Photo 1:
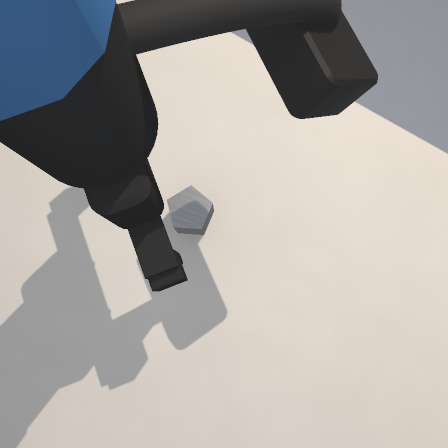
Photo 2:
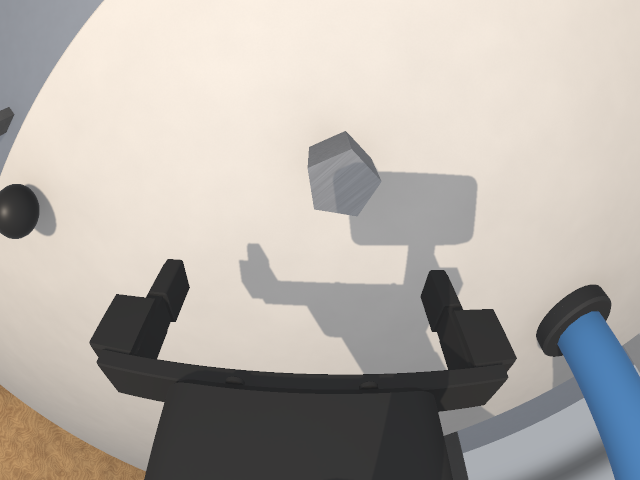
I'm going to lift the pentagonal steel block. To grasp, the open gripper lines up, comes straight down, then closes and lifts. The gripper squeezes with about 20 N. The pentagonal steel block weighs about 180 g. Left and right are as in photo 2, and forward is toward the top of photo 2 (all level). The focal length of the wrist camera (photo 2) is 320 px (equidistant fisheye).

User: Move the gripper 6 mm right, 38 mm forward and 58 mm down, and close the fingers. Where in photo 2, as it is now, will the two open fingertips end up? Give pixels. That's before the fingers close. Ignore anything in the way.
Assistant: (222, 137) and (415, 147)

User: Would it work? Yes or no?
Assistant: No
